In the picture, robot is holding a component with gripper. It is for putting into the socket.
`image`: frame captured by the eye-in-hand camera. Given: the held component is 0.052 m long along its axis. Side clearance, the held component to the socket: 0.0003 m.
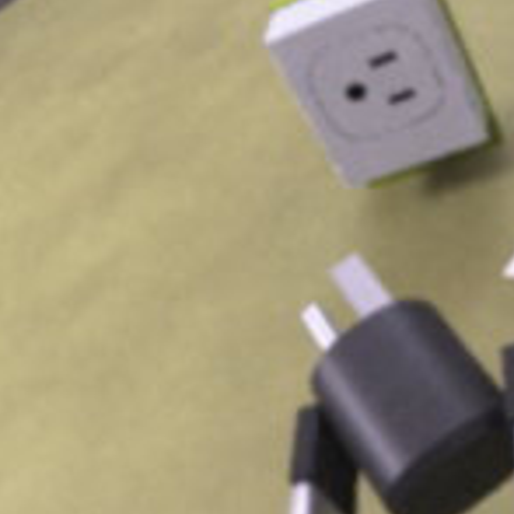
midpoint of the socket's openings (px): (375, 84)
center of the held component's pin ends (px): (335, 296)
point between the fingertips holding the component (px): (425, 404)
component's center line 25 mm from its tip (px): (392, 376)
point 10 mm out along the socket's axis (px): (373, 102)
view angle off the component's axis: 47.1 deg
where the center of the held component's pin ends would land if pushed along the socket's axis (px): (357, 98)
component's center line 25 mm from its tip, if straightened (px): (326, 387)

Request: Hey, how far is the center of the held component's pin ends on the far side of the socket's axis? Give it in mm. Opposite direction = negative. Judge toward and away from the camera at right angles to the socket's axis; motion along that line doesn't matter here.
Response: +5

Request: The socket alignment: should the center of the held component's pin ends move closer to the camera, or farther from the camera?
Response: closer

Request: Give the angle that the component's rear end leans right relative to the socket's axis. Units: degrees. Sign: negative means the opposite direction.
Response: +28.7

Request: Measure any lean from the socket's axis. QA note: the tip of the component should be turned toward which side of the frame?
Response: Right
